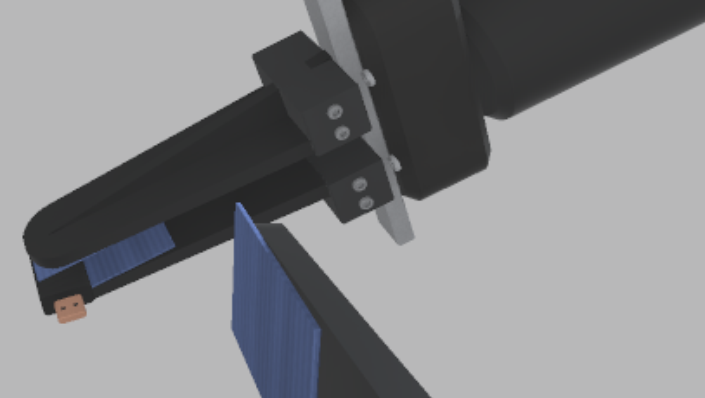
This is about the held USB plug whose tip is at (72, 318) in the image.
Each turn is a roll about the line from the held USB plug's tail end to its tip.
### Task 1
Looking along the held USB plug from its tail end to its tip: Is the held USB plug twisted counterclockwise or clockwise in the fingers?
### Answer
Counterclockwise
